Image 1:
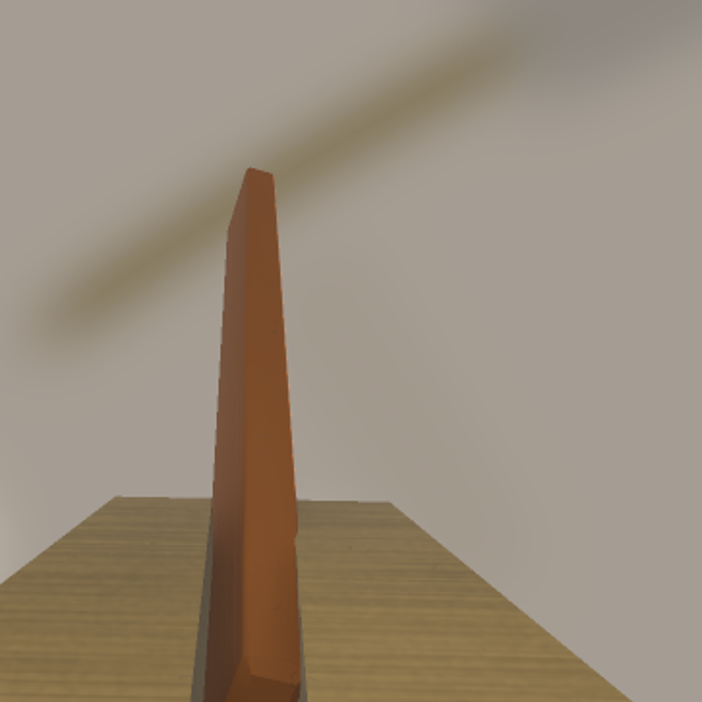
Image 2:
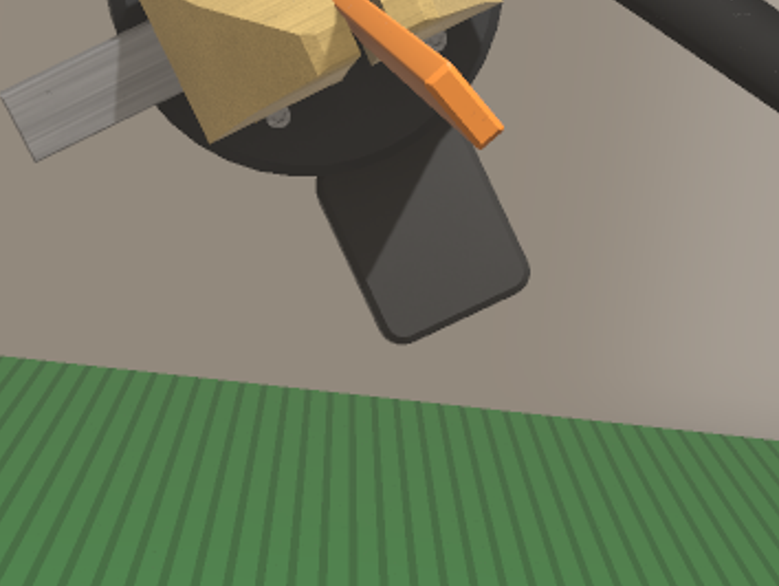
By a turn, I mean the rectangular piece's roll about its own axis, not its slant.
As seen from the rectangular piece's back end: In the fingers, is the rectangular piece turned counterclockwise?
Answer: No
